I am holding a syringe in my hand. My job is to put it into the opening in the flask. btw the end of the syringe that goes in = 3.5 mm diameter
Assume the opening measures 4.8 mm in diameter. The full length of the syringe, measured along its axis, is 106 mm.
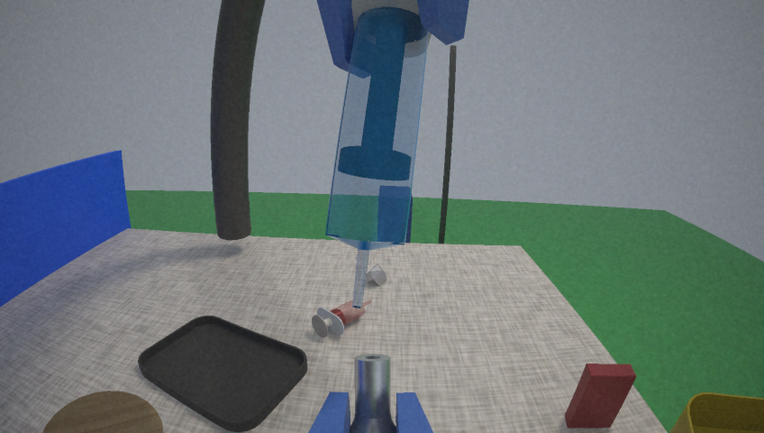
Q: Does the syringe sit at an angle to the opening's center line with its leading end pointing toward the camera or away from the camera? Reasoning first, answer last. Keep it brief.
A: If it were straight, the syringe would be seen about 86° from end-on
It's seen about 77° from end-on
Its tail end leans 86 - 77 = 9° toward the camera, so its leading end points away from the camera
Answer: Away
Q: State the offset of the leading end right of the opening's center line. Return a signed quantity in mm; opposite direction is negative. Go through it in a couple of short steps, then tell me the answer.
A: Leading end at (357, 307), opening at (372, 357)
Gap along the axis ≈ 16.0 mm
Pushed straight in, it lands at (357, 359)
Its miss has a component of 15.6 px left
Scale that way ≈ 3.32 px/mm
Offset = 15.6 / 3.32 = 4.7 mm
Answer: -4.7
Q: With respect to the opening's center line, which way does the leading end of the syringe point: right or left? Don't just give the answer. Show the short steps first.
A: Leading end at (357, 307)
50 mm back along its center line: (377, 139)
If it were straight, that would be at (358, 145)
The difference has a component of 18.8 px right
At about 3.25 px/mm, that's 18.8 / 3.25 = 5.8 mm
Its tail end leans asin(5.8 / 50) = 7° that way, so its leading end points left
Answer: Left
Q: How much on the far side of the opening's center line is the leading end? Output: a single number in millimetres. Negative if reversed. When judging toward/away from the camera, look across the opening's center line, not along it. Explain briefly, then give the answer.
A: Leading end at (357, 307), opening at (372, 357)
Gap along the axis ≈ 16.0 mm
Pushed straight in, it lands at (357, 359)
Its miss has a component of 2.2 px toward the camera
Scale that way ≈ 0.66 px/mm
Offset = 2.2 / 0.66 = 3.3 mm
Answer: -3.3
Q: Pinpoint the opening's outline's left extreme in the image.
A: (364, 357)
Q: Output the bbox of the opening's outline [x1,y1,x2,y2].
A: [364, 356, 380, 359]
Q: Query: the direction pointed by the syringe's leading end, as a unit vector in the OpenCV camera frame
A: [-0.12, 0.99, -0.03]
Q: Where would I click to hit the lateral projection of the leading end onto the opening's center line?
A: (372, 306)
